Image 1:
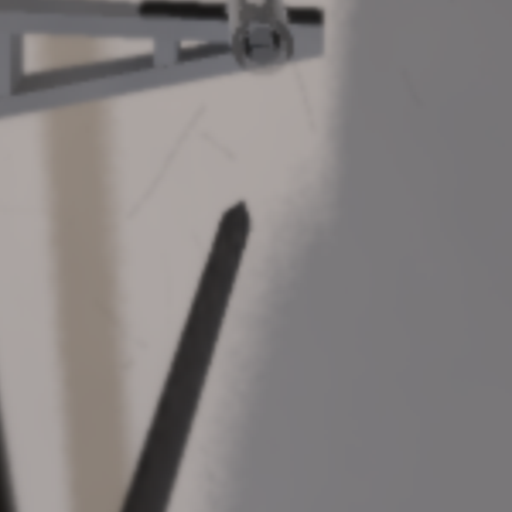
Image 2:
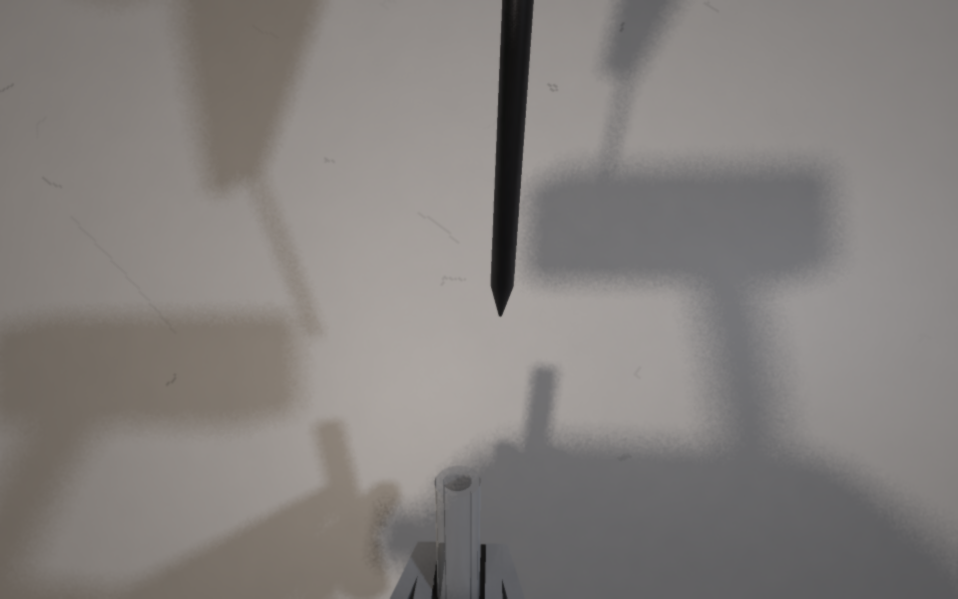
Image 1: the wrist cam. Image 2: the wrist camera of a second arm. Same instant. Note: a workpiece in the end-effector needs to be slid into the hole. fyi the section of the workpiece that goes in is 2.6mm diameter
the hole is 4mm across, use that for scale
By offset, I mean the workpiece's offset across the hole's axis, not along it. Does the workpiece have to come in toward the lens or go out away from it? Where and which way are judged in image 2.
out

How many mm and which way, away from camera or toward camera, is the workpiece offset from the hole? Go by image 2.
3 mm toward the camera.

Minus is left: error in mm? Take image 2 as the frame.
5 mm

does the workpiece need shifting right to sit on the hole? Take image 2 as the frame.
no

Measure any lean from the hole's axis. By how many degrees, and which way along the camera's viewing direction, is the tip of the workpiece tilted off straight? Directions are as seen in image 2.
11° away from the camera

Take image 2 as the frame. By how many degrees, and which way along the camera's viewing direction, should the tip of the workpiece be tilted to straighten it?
11° toward the camera
